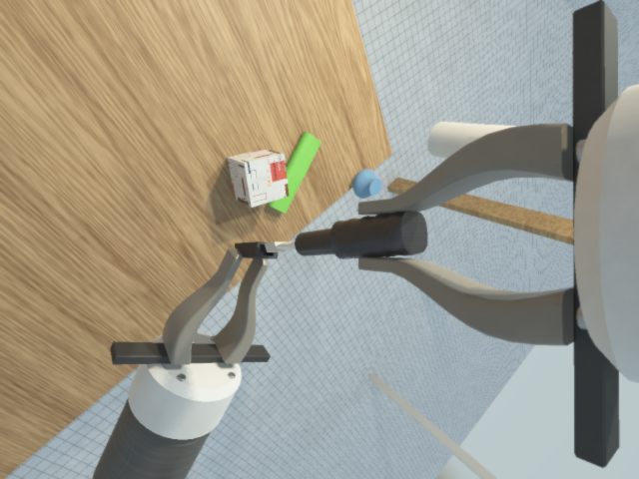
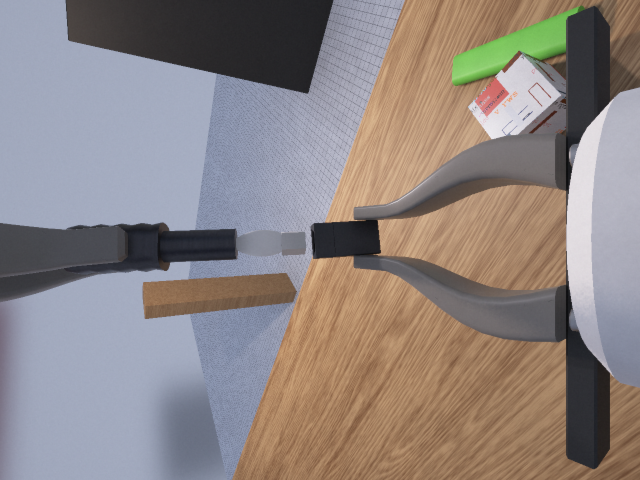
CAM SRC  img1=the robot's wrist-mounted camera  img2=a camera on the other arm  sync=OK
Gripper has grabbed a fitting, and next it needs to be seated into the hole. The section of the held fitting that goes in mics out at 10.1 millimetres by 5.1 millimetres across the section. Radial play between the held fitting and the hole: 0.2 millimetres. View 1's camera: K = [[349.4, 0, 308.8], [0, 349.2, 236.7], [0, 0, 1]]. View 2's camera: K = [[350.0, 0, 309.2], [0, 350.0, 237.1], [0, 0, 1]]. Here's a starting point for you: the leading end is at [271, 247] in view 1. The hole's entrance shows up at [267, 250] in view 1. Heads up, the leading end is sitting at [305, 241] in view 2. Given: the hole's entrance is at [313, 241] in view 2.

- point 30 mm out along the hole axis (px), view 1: [300, 249]
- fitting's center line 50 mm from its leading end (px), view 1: [335, 240]
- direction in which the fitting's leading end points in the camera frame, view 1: [-0.66, 0.09, 0.74]
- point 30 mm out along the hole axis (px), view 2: [239, 246]
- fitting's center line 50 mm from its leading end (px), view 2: [180, 246]
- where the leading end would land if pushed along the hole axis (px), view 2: [312, 241]
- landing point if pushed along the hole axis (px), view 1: [268, 247]
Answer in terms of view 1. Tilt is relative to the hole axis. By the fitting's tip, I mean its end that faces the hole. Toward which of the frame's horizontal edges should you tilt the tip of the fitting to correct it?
Toward the top edge
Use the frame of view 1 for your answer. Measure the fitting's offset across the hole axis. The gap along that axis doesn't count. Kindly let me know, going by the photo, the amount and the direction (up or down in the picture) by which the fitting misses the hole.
Up, 1.4 mm
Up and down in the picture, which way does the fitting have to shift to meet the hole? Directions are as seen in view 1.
Down
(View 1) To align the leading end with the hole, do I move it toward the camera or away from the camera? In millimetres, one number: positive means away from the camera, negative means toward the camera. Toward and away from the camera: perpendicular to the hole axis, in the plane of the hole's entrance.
-0.6
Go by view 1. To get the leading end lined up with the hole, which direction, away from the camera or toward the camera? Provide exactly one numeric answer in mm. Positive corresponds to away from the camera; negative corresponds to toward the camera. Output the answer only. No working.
-0.6
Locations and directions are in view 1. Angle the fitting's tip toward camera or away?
away
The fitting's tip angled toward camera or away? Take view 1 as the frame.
toward
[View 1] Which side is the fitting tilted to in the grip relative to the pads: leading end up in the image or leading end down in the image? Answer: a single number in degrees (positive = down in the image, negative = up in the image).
4.8
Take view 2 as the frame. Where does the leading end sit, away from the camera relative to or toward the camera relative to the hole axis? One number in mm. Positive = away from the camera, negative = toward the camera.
1.5
